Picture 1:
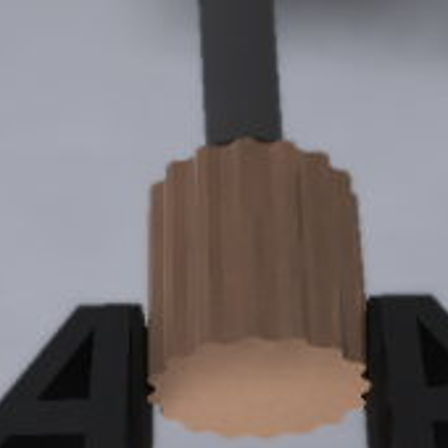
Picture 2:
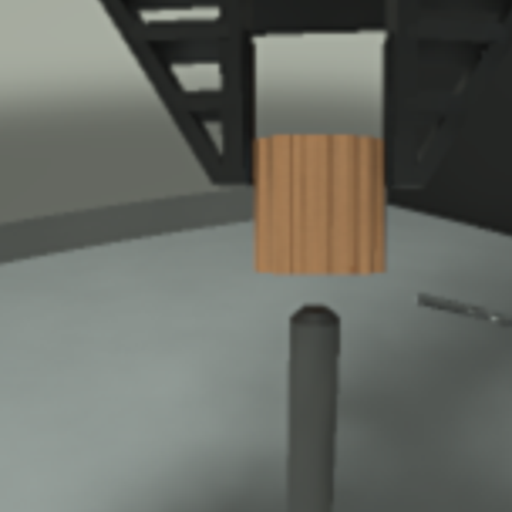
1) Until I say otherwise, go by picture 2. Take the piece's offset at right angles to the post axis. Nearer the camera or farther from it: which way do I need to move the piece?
Nearer the camera.
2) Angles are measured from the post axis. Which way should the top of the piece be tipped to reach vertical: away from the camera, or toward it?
toward
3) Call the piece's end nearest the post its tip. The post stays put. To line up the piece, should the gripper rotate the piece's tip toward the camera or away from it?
Rotate the tip 11° away from the camera.
